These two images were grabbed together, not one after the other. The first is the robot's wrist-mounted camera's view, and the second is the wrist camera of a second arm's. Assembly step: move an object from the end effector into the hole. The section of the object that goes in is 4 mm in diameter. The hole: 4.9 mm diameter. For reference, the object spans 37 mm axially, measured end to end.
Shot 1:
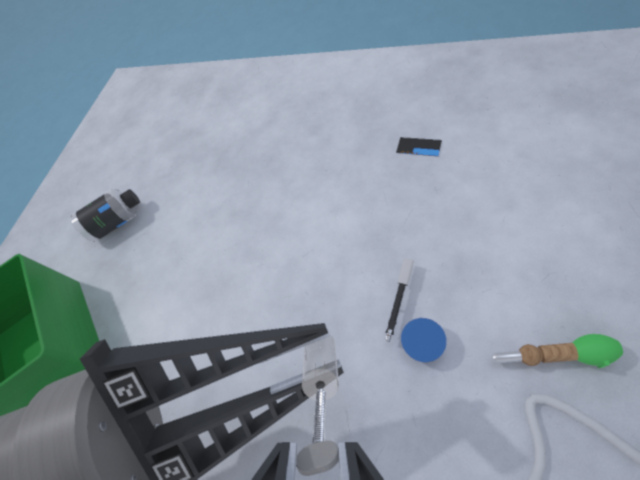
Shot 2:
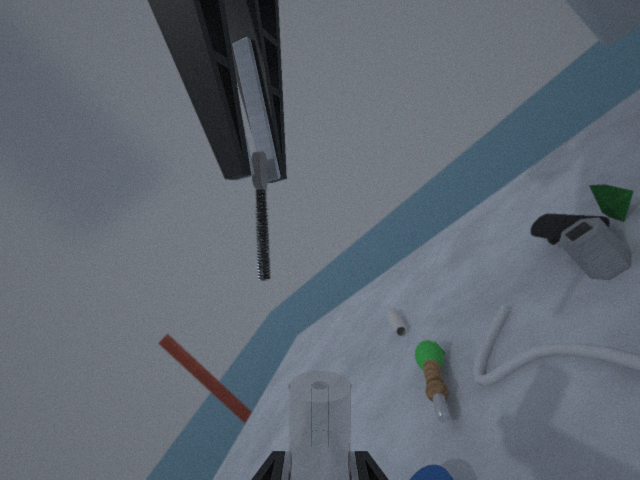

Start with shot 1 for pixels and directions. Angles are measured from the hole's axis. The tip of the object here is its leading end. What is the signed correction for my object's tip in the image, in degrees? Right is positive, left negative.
-2.7°
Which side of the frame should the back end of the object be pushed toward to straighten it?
Right
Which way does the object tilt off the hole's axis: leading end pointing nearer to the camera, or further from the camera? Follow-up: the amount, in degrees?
0.0°
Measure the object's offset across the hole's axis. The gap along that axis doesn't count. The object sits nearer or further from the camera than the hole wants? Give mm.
Nearer, 17 mm.
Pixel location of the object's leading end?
(321,393)
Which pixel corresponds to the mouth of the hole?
(320,385)
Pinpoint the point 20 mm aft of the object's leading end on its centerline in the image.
(318,430)
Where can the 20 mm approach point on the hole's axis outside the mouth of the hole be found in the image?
(320,413)
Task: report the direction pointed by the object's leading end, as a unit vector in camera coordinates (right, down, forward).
[0.04, -0.24, 0.97]
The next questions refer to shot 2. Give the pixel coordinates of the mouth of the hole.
(320,385)
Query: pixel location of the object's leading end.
(264,279)
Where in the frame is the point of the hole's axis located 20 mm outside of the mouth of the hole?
(320,317)
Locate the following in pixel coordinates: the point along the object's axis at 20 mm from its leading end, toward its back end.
(261,211)
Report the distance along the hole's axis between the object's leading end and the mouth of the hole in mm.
30 mm
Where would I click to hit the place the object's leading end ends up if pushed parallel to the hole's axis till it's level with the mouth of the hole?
(266,375)
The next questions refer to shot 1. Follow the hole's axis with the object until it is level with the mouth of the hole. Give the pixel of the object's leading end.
(320,353)
